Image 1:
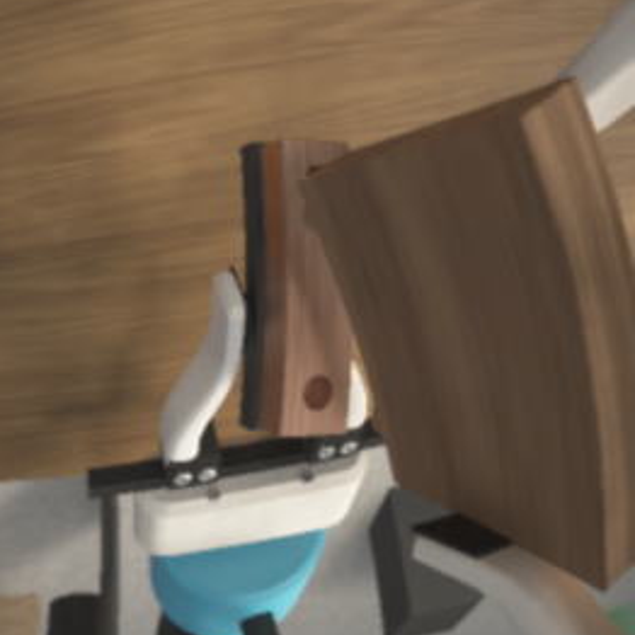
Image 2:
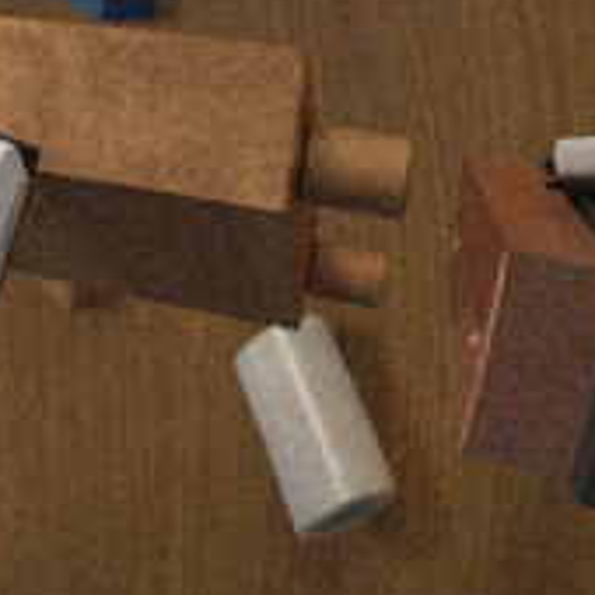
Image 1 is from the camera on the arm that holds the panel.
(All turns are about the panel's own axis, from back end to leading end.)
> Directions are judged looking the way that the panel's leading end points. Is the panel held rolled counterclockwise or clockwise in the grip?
counterclockwise

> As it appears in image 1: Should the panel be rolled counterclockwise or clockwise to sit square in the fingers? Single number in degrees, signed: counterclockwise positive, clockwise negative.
-25.5
